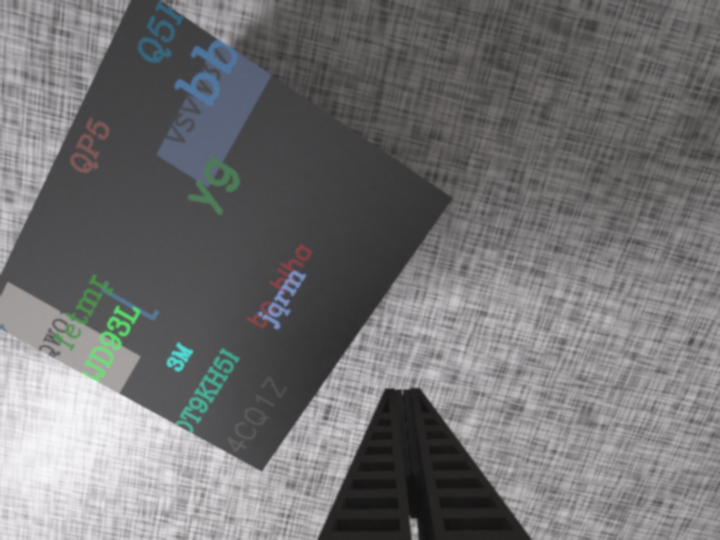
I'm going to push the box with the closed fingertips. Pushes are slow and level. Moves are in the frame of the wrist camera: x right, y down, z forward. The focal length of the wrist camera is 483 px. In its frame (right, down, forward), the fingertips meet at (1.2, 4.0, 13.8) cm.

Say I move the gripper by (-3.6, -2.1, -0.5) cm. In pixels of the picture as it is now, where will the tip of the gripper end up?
(272, 337)

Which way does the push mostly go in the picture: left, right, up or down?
left

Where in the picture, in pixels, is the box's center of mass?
(243, 233)

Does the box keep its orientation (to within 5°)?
No
